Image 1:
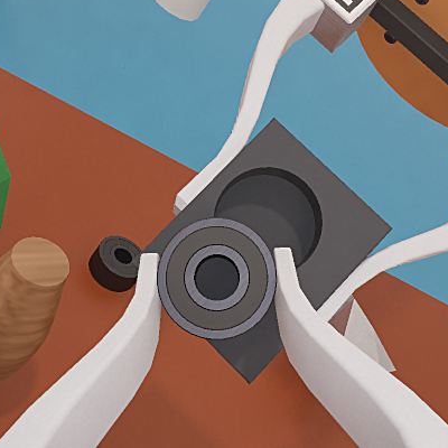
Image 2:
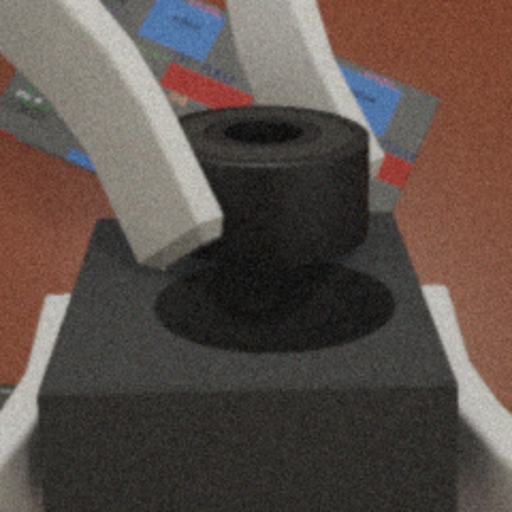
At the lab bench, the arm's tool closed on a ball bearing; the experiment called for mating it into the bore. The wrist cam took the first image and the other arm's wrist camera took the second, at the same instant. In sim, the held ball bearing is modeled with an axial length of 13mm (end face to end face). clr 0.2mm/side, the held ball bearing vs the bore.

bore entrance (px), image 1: [267, 220]
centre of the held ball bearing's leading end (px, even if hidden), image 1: [217, 279]
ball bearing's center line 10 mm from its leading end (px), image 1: [216, 277]
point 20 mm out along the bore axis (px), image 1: [274, 213]
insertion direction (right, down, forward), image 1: [-0.01, 0.20, 0.98]
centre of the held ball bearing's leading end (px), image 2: [262, 226]
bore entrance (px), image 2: [274, 301]
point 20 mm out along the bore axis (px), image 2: [271, 141]
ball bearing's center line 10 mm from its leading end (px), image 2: [262, 156]
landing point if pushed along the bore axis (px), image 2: [263, 243]
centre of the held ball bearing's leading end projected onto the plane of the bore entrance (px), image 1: [217, 279]

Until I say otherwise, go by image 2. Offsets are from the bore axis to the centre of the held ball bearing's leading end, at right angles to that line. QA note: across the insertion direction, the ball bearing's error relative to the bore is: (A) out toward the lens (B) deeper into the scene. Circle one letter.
B

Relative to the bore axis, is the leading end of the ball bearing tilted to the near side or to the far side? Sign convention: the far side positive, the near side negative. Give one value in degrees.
1

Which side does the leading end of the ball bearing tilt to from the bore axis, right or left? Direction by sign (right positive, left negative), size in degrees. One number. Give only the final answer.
-1
